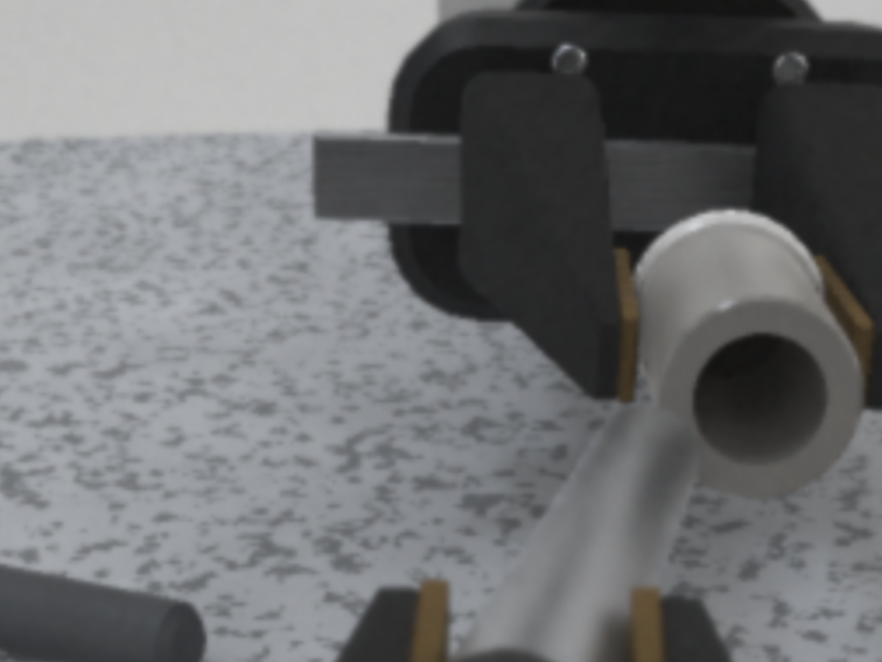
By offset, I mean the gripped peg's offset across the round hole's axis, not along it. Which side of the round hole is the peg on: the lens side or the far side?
the far side
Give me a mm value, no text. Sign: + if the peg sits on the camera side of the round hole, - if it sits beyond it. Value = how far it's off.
-2
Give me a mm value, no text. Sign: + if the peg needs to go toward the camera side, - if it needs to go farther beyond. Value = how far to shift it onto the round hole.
2
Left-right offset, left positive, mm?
11 mm
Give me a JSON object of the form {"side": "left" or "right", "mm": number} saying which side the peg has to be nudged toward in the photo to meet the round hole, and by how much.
{"side": "right", "mm": 11}
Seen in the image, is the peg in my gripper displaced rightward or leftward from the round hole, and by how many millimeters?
Leftward, 11 mm
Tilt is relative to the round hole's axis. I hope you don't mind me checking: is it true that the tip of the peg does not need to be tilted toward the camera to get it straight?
No
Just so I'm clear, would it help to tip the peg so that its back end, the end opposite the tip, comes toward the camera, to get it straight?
No
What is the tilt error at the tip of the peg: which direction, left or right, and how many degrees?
Right, 7°
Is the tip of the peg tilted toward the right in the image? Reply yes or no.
yes
